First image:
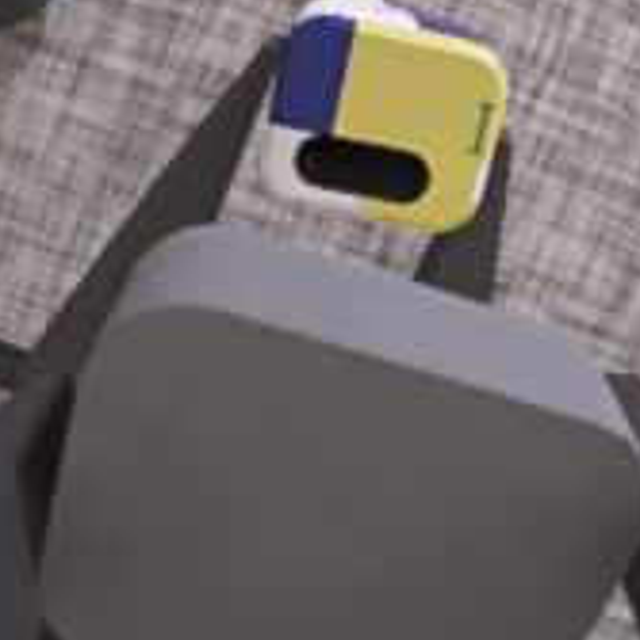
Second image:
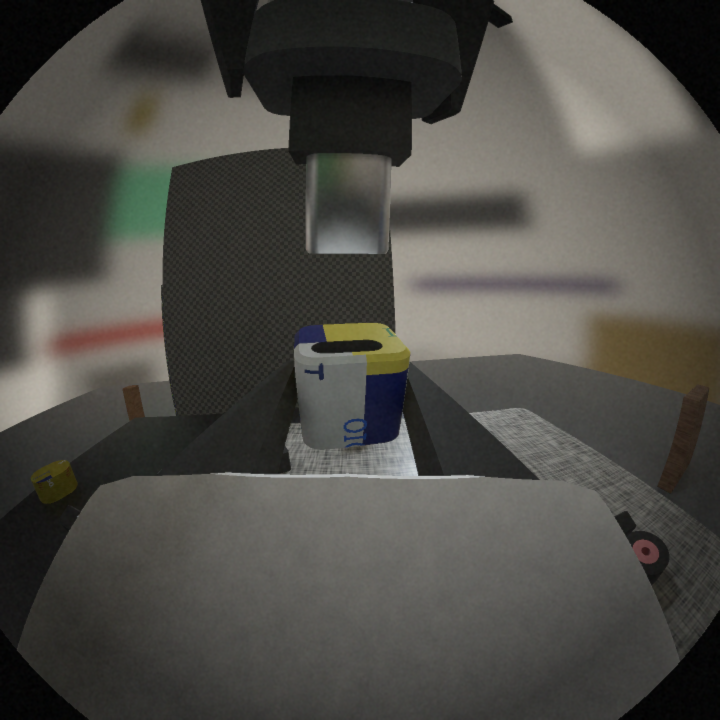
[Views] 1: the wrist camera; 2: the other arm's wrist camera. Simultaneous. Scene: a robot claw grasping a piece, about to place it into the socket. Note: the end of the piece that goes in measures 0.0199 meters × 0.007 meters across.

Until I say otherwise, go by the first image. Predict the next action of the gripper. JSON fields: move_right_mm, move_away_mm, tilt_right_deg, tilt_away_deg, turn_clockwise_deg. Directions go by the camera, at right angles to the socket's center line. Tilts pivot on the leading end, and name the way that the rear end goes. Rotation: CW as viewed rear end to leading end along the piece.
{"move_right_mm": 4.1, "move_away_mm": -8.3, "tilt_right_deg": 0, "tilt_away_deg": 0, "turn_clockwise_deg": -7}
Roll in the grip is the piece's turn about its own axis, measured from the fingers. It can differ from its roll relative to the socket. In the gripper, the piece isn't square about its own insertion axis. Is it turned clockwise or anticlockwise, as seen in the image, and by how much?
clockwise, 18°
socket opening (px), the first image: (362, 169)
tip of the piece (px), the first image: (338, 281)
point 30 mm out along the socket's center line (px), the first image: (366, 225)
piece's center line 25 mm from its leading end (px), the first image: (338, 359)
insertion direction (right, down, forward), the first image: [-0.04, -0.47, 0.88]
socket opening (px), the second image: (347, 346)
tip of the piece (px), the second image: (347, 252)
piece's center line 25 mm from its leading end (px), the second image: (349, 154)
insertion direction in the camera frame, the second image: [-0.02, 0.88, 0.48]
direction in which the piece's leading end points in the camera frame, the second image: [-0.02, 0.88, 0.48]
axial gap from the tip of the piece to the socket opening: 28.7 mm
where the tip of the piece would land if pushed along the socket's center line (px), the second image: (345, 359)
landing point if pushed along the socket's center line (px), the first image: (338, 219)
